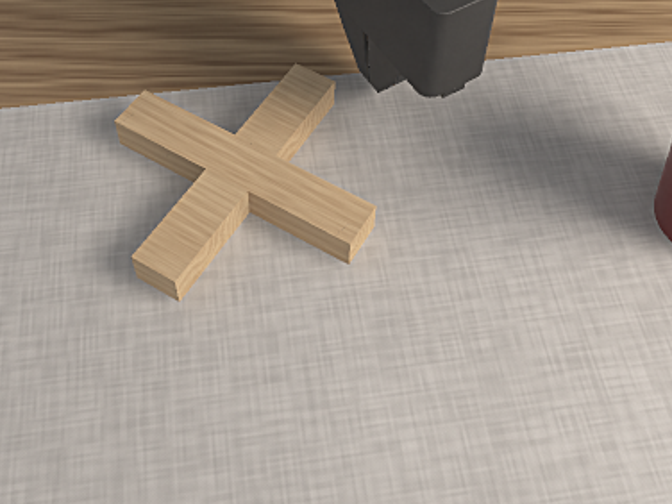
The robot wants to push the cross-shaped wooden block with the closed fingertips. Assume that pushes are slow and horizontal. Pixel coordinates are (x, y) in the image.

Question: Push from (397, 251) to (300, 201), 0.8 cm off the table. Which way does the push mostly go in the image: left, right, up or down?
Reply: left

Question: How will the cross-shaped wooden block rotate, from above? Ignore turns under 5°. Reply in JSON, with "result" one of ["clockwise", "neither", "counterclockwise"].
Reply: {"result": "neither"}
